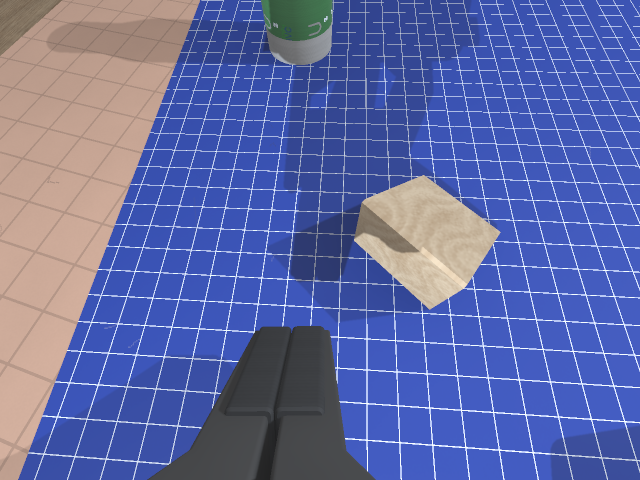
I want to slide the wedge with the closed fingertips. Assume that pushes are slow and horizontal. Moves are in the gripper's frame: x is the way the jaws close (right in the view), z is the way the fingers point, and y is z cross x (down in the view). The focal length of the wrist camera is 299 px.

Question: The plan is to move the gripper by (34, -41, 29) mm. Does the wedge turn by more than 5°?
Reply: Yes.
